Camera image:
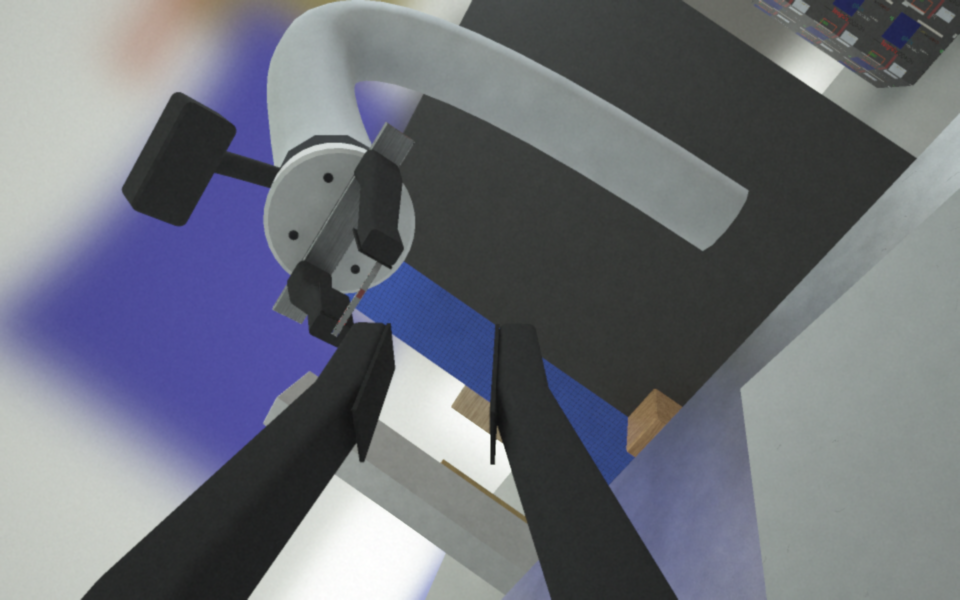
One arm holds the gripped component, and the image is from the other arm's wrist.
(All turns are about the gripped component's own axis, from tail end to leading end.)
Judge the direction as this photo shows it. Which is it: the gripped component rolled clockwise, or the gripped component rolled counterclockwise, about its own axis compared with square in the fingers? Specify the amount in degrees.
0°
